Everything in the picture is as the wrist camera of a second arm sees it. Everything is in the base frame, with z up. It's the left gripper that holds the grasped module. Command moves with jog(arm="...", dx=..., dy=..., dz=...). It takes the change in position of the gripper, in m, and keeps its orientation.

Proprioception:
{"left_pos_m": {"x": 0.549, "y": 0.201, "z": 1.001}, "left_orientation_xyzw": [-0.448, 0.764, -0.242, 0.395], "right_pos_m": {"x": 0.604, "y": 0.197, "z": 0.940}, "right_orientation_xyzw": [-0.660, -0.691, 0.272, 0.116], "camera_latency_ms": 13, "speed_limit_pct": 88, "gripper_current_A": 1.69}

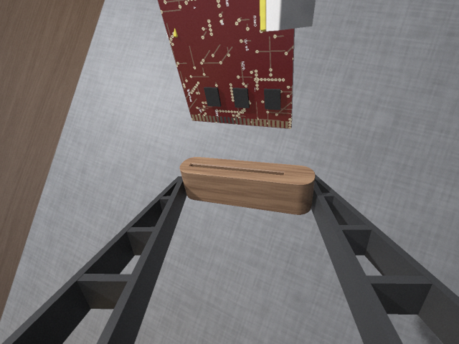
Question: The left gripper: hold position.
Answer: jog(arm="left", dx=0.000, dy=0.000, dz=0.000)
